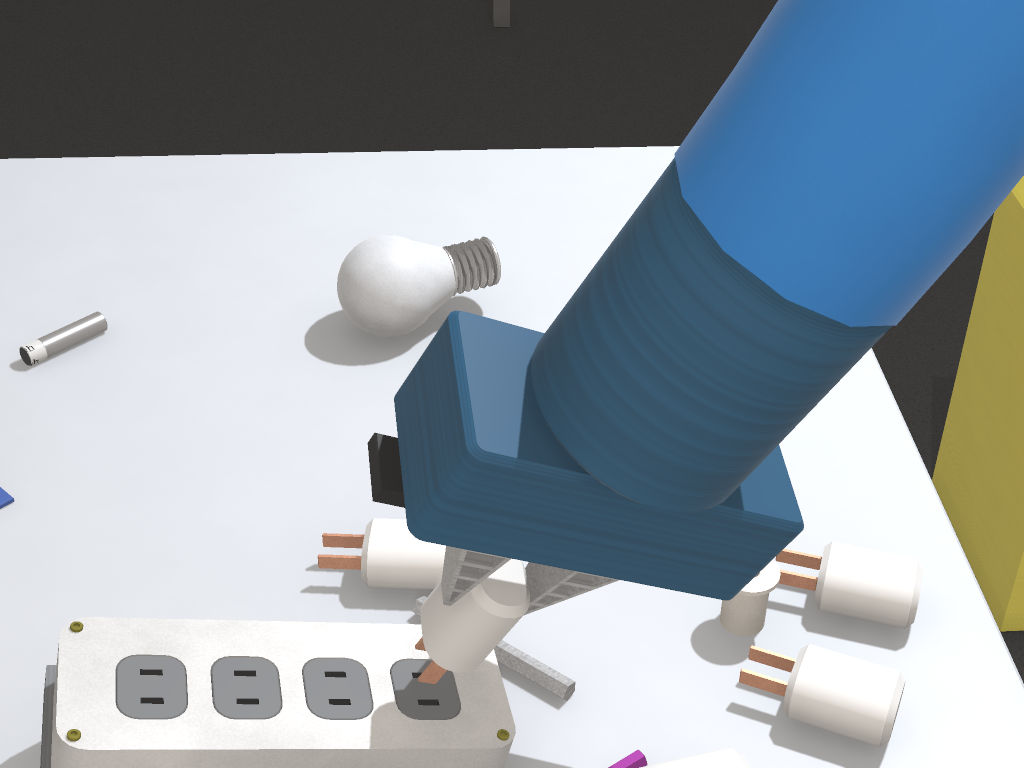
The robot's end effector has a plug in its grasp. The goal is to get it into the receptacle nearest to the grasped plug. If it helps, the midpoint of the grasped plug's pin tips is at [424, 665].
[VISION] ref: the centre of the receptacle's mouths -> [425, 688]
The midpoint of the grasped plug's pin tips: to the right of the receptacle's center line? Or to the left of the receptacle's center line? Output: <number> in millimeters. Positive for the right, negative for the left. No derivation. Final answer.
-2.5

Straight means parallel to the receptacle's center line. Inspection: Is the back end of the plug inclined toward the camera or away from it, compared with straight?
The back end is inclined 8° toward the camera.

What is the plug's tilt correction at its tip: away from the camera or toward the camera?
The tip needs 8° toward the camera.

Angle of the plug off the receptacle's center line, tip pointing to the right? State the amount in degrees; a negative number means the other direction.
-16

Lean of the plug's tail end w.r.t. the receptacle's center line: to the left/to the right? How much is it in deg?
Right, 16°

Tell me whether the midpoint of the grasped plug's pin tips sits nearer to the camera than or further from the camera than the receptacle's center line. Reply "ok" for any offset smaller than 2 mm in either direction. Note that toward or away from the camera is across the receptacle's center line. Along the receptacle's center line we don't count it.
Nearer

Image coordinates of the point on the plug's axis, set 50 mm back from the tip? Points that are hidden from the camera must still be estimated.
[491, 586]

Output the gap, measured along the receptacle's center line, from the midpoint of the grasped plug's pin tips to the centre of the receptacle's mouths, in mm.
13.1 mm

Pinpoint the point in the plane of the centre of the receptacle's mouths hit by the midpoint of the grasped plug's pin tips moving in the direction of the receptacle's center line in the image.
[416, 692]

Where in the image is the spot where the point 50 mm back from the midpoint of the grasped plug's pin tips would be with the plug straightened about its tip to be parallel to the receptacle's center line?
[455, 556]
